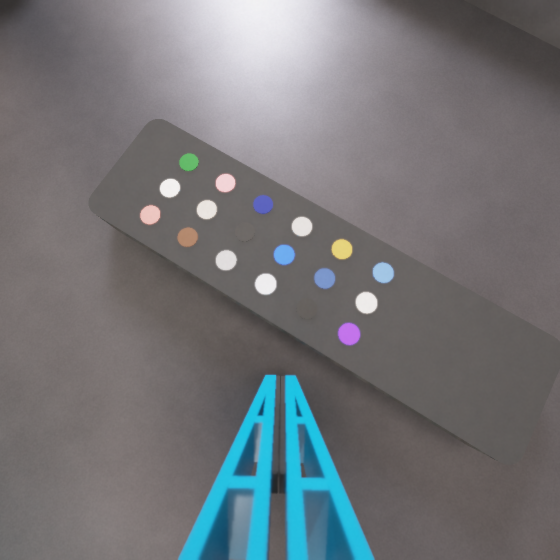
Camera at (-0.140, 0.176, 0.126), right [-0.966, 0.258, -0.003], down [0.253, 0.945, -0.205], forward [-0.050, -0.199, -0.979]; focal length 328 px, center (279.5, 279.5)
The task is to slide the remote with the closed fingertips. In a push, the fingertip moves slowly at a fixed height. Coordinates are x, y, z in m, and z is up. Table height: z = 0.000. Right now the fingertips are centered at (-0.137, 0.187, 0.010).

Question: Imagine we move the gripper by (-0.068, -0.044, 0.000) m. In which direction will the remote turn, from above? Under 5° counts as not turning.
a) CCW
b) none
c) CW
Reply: a

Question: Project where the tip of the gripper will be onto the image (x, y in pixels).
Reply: (423, 216)
